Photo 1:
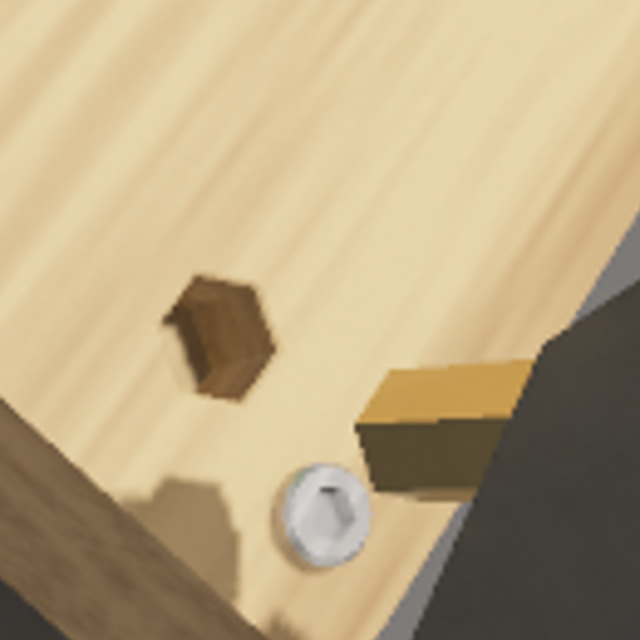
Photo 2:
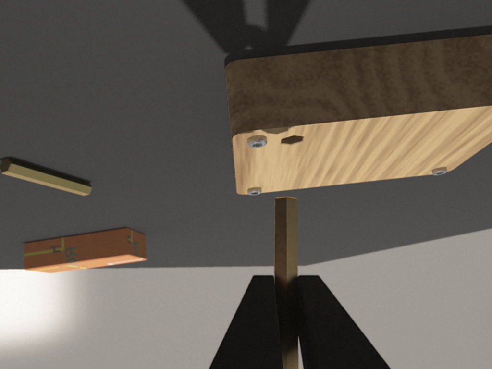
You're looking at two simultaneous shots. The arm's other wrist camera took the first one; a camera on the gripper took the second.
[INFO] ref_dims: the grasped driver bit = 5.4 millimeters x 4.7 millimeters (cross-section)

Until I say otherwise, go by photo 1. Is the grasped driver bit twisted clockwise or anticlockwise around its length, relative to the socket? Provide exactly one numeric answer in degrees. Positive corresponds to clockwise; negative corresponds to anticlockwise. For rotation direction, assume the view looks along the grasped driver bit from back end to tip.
0
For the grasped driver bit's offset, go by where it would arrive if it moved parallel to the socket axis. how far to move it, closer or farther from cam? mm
farther, 1 mm
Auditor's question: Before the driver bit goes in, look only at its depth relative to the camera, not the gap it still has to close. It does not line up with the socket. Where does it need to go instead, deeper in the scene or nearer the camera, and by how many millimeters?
Deeper in the scene, 1 mm
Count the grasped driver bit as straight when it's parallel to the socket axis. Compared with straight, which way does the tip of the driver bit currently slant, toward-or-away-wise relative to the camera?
Toward the camera
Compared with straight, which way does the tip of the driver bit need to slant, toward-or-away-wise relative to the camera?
Away from the camera
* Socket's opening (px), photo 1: x=220, y=338
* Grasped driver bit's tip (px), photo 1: x=403, y=436
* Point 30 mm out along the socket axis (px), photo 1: x=609, y=220
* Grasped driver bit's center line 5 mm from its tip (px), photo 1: x=482, y=432
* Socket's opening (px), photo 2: x=292, y=140
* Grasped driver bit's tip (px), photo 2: x=285, y=199
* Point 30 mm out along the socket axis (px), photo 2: x=311, y=270
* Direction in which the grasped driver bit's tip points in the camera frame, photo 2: [0.02, -0.96, 0.27]
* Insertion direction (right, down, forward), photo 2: [-0.11, -0.96, 0.27]
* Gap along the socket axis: 15 mm
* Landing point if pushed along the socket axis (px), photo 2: x=276, y=135
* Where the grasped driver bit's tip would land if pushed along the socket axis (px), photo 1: x=227, y=475
